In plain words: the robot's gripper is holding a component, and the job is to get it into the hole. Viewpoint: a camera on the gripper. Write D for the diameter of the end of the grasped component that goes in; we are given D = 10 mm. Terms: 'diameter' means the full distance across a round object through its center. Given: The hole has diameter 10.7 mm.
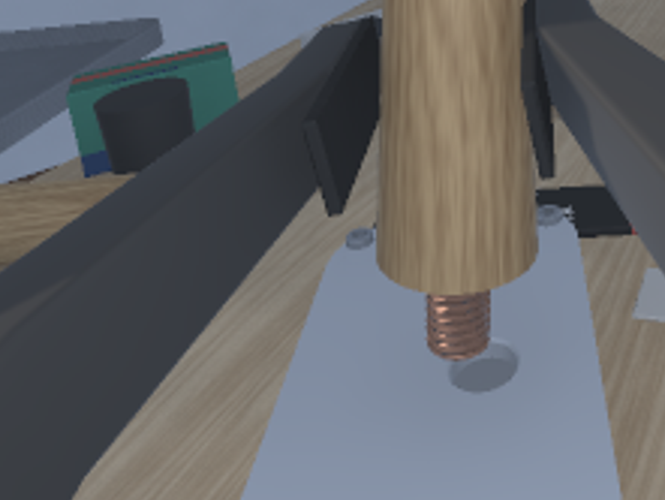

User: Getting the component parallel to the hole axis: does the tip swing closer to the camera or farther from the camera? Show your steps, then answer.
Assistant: If it were straight, the component would be seen about 52° from end-on
It's seen about 56° from end-on
Its top leans 56 - 52 = 4° farther from the camera, so its tip points closer to the camera
Answer: farther

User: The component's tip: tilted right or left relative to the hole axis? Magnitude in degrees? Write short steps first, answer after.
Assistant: Tip at [458, 341]
30 mm back along its center line: [456, 154]
If it were straight, that would be at [432, 162]
The difference has a component of 25.4 px right
At about 6.79 px/mm, that's 25.4 / 6.79 = 3.7 mm
Its top leans asin(3.7 / 30) = 7° that way, so its tip points left
Answer: 7° left

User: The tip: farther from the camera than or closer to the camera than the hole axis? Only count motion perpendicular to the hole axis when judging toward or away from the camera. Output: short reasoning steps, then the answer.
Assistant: Tip at [458, 341], hole at [483, 363]
Gap along the axis ≈ 6.2 mm
Pushed straight in, it lands at [463, 376]
Its miss has a component of 7.9 px closer to the camera
Scale that way ≈ 4.61 px/mm
Offset = 7.9 / 4.61 = 1.7 mm
Answer: closer

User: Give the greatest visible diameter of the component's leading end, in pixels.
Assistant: 62

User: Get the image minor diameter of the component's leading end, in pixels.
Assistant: 39

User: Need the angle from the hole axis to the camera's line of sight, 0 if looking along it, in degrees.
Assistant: 51

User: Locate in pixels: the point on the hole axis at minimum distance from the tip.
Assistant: [478, 329]
